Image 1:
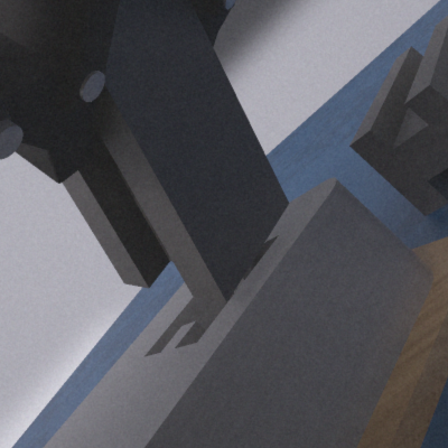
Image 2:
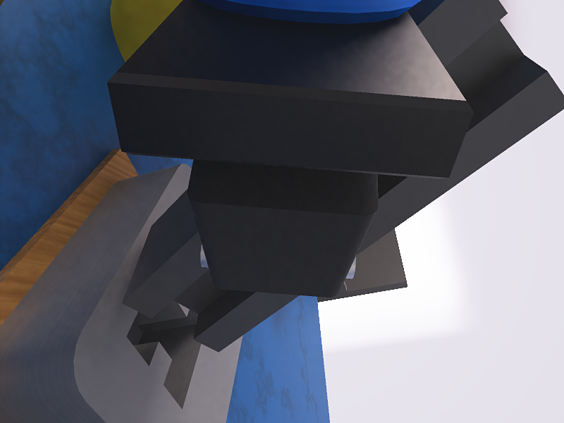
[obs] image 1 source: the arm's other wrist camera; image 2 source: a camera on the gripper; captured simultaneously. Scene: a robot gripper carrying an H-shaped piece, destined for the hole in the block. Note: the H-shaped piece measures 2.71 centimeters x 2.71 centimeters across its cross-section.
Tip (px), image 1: (205, 244)
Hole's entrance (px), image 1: (209, 298)
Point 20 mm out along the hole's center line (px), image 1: (147, 232)
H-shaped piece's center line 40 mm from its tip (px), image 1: (113, 78)
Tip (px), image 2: (183, 286)
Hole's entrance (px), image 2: (173, 328)
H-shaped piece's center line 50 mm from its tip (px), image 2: (322, 165)
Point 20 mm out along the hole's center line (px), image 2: (238, 317)
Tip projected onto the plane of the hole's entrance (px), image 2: (148, 293)
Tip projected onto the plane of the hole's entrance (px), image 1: (242, 282)
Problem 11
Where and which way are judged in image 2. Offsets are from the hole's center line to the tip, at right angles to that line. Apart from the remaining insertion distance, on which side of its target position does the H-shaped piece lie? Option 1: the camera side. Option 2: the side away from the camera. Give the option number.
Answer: 1
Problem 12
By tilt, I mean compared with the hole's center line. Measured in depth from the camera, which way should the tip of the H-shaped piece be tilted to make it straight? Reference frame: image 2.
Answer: Toward the camera
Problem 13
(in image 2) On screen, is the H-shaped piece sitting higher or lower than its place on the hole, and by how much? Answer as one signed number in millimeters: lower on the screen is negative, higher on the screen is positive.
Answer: +10.6 mm
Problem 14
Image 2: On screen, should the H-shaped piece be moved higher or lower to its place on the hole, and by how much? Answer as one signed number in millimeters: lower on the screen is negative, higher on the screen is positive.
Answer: -10.6 mm
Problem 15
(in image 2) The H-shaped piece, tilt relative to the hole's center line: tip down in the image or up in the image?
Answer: Down
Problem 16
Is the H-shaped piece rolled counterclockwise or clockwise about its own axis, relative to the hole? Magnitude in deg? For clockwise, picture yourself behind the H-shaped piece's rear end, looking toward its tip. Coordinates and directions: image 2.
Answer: Counterclockwise, 5.4°
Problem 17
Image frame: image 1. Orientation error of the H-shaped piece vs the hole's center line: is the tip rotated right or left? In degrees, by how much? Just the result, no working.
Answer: Left, 12.3°
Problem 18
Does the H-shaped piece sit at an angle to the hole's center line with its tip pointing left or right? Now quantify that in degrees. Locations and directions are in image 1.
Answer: Left, 12.3°
